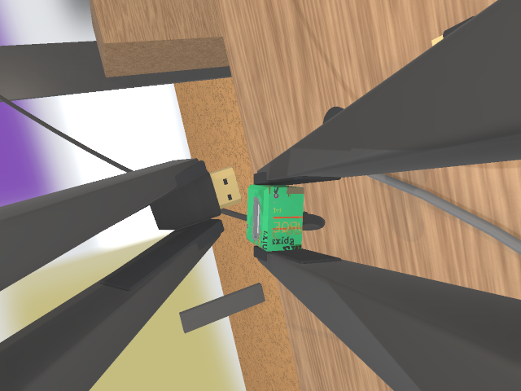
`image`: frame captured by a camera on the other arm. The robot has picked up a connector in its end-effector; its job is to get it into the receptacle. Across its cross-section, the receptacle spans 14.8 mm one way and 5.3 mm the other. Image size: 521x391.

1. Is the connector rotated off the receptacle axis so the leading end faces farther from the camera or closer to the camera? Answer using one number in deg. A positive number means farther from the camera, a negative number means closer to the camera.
-9

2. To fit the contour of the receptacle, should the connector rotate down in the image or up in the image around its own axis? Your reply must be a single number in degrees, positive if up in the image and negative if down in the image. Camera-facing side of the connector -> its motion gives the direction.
10

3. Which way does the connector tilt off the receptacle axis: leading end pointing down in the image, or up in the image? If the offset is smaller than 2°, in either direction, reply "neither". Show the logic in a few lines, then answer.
Leading end at (237, 184)
30 mm back along its center line: (157, 210)
If it were straight, that would be at (153, 183)
The difference has a component of 26.7 px down in the image
At about 2.87 px/mm, that's 26.7 / 2.87 = 9.3 mm
Its tail end leans asin(9.3 / 30) = 18° that way, so its leading end points up in the image
Answer: up

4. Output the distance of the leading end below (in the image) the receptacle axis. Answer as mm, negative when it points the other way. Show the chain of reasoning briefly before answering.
Leading end at (237, 184), receptacle at (256, 219)
Gap along the axis ≈ 8.3 mm
Pushed straight in, it lands at (257, 185)
Its miss has a component of 34.1 px up in the image
Scale that way ≈ 2.59 px/mm
Offset = 34.1 / 2.59 = 13.2 mm
Answer: -13.2

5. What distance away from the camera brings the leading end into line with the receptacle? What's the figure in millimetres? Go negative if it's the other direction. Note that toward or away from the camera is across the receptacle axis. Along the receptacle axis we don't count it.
1.4
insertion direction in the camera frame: [0.93, 0.01, 0.38]
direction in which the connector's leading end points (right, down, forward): [0.93, -0.31, 0.22]
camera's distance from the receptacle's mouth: 13.1 cm
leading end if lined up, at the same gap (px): (235, 219)
